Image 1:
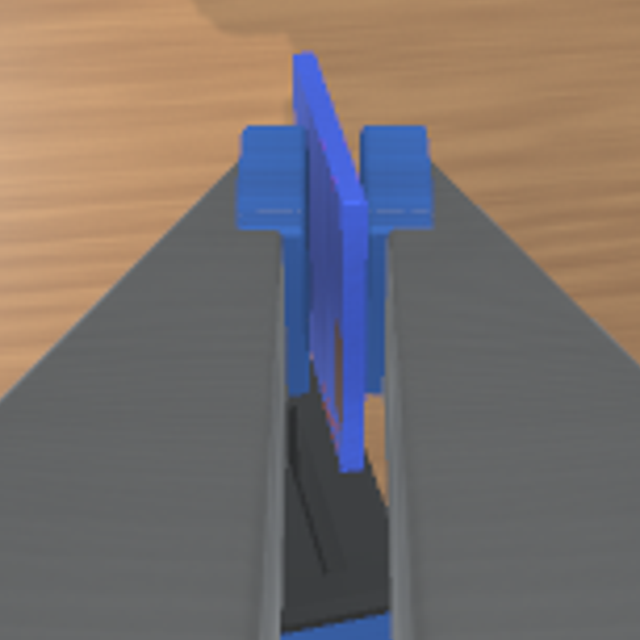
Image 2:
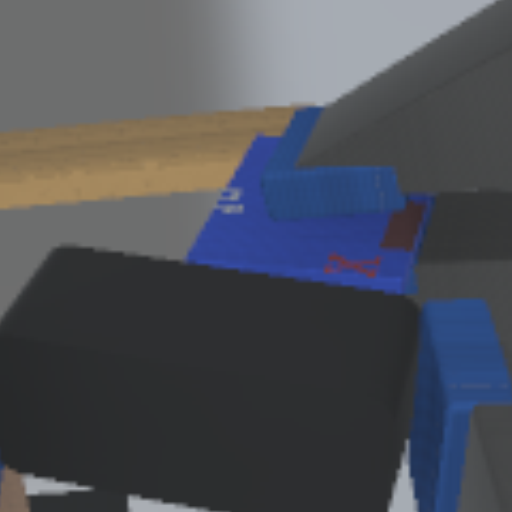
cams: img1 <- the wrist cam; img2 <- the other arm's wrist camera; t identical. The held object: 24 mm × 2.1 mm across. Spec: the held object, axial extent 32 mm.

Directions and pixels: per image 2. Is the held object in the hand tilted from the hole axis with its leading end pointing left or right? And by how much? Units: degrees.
Right, 0.1°
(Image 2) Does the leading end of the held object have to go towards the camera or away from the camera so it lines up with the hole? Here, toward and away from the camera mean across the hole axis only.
Towards
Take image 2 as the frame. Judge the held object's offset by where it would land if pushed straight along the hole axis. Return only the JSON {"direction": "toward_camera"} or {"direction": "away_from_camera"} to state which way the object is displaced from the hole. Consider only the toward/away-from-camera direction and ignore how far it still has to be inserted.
{"direction": "away_from_camera"}
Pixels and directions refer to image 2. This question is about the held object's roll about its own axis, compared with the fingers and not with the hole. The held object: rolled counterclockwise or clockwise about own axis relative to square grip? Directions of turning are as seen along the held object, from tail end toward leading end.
Counterclockwise
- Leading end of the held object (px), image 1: (329, 385)
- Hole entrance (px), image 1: (308, 486)
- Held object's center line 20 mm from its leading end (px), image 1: (328, 230)
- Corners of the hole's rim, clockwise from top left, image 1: (273, 410), (296, 406), (348, 569), (323, 574)
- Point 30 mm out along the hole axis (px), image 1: (300, 277)
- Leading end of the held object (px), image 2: (292, 277)
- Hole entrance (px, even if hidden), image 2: (250, 338)
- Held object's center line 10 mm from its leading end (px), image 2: (312, 232)
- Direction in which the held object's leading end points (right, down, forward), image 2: [-0.30, 0.50, -0.82]
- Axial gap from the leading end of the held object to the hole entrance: 16 mm
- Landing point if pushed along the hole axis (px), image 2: (256, 359)
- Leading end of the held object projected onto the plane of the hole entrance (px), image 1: (331, 485)
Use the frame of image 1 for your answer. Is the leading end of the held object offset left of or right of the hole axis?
Right
